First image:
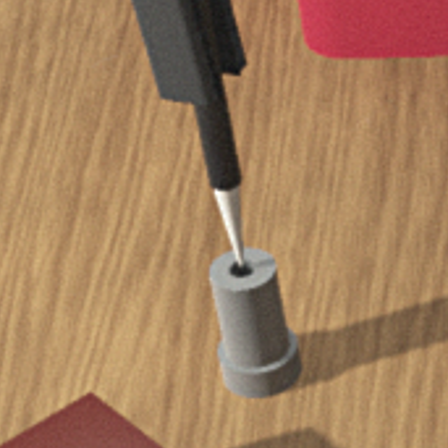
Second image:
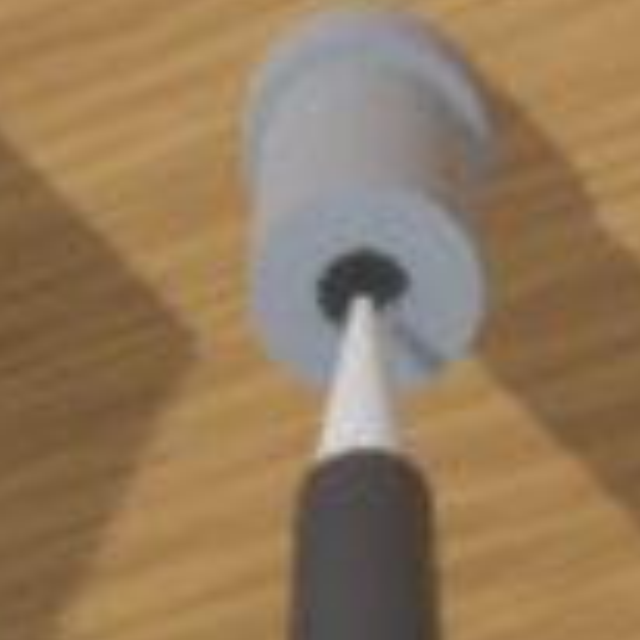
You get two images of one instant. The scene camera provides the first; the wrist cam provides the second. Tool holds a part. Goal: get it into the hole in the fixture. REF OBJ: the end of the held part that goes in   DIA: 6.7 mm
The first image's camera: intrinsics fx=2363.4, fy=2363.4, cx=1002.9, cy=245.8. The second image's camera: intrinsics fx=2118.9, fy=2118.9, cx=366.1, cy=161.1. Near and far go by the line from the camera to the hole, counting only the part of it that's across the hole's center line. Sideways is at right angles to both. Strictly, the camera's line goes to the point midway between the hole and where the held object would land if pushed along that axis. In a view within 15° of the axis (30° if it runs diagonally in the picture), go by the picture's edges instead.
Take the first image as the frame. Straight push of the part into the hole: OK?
Yes. It's lined up and straight, so push it straight in.
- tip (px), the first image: (241, 263)
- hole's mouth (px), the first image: (242, 268)
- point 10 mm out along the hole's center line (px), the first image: (237, 240)
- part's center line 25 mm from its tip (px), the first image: (227, 192)
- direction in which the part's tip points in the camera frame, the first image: [-0.06, 0.76, 0.65]
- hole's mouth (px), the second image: (364, 293)
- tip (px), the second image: (363, 305)
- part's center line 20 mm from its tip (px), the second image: (364, 438)
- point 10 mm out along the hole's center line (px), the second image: (364, 354)
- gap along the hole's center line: 1.9 mm
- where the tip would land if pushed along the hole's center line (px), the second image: (363, 295)
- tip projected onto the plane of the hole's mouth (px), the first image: (242, 269)
